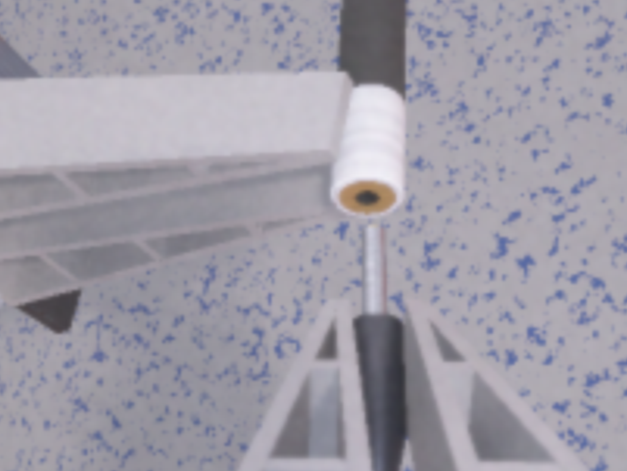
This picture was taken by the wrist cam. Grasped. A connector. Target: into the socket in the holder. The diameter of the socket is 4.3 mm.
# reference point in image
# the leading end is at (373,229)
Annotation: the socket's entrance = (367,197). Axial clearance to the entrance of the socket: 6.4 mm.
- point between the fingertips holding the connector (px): (375,346)
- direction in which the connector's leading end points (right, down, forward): [0.03, -0.90, 0.43]
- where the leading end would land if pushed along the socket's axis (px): (374,197)
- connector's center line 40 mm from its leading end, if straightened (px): (366,458)
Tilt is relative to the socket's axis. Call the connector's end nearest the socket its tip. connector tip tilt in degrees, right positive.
-3
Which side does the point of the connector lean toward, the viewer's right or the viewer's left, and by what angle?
The viewer's left, 3°
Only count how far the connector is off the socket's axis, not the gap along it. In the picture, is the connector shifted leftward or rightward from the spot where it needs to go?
It's shifted rightward.
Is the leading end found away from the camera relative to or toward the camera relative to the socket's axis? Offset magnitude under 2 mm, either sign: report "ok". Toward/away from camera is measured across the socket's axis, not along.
ok
